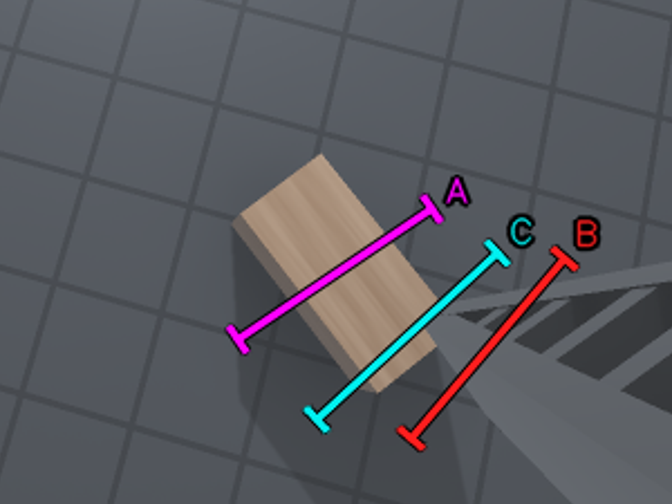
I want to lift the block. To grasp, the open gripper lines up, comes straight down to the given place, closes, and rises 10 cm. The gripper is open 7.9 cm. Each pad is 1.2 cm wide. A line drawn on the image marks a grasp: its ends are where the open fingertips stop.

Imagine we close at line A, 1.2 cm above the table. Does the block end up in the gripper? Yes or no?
Yes
